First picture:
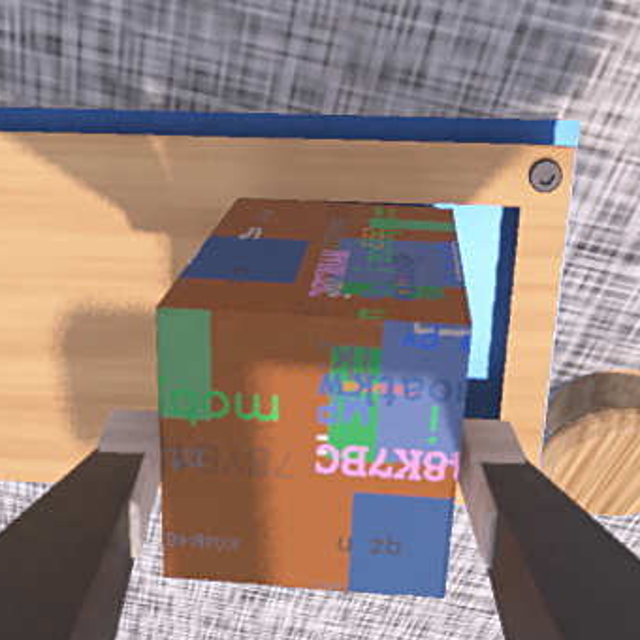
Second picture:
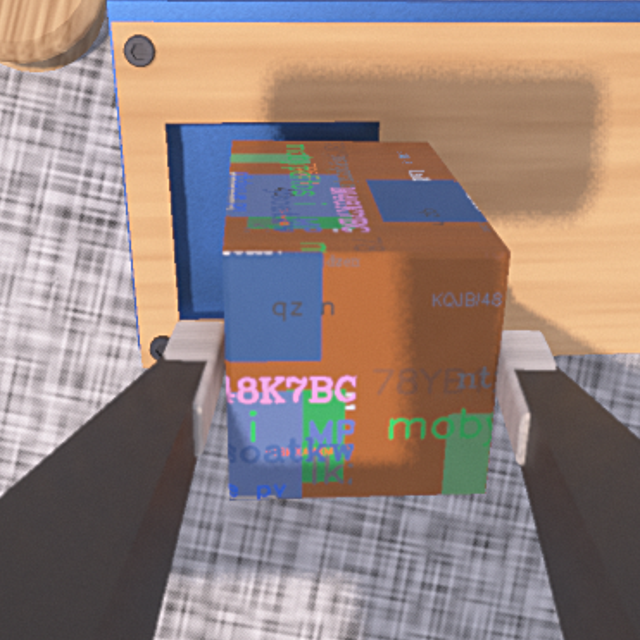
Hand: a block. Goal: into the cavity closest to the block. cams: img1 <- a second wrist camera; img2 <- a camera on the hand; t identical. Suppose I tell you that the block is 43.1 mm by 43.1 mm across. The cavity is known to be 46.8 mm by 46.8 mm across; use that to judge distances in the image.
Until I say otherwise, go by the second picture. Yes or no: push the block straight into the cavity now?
No. Move the block 11.7 mm left and 3.6 mm towards the camera. Then push it straight in.
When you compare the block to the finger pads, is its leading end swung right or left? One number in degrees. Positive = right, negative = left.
-5
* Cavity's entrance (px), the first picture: [397, 315]
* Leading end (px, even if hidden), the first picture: [340, 305]
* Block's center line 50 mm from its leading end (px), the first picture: [321, 392]
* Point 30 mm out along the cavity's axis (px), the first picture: [395, 364]
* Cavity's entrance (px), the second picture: [275, 225]
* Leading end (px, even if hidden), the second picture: [328, 234]
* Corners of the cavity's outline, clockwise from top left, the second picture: [164, 123], [380, 121], [375, 317], [178, 322]
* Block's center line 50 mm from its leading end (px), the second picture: [348, 317]
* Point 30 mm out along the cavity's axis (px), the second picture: [279, 269]
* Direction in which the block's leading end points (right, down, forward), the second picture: [-0.09, -0.42, 0.90]
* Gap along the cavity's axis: 1.0 mm
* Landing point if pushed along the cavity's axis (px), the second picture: [328, 233]
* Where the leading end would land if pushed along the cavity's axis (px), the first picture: [340, 304]
